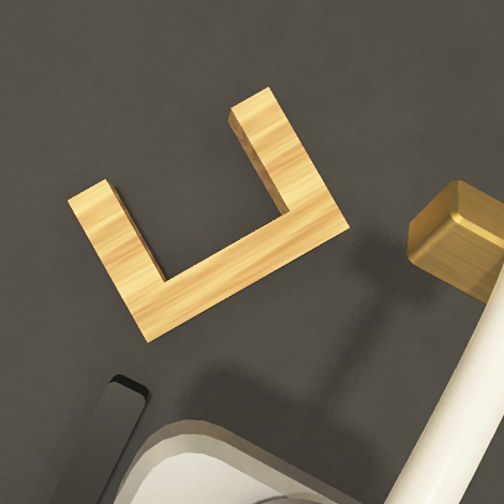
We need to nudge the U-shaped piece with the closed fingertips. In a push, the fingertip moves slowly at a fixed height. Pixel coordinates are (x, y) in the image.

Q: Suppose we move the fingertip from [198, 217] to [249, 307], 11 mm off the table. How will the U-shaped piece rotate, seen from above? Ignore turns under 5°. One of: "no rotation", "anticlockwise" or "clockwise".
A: anticlockwise
